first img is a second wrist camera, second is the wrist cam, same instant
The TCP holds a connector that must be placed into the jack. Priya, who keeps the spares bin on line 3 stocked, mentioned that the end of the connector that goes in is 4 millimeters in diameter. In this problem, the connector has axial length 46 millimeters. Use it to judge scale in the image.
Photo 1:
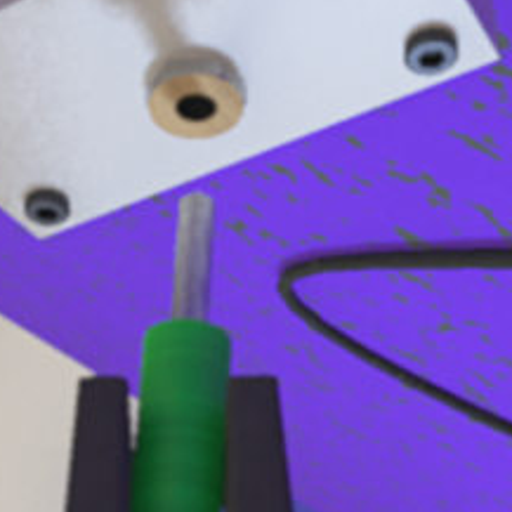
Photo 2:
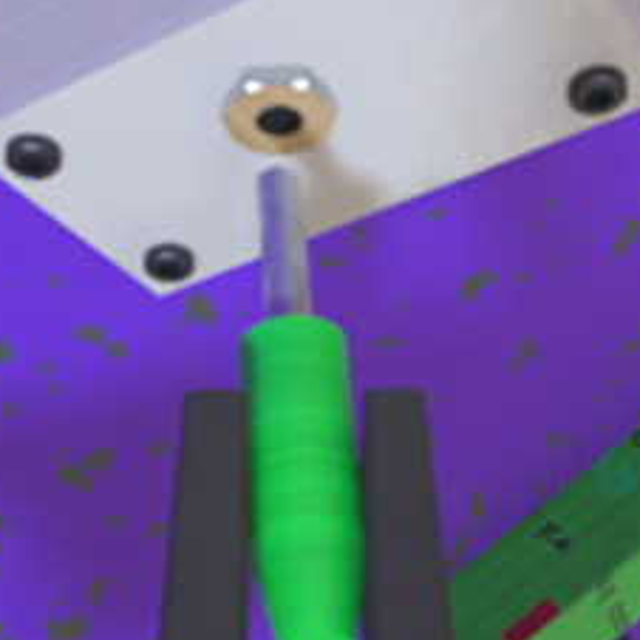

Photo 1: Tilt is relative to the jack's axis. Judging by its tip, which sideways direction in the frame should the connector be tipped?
Left

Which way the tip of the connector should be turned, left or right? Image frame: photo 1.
It should be turned to the left.

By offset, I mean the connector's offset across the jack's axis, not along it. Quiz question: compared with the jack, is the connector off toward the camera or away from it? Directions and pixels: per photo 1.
Away from it
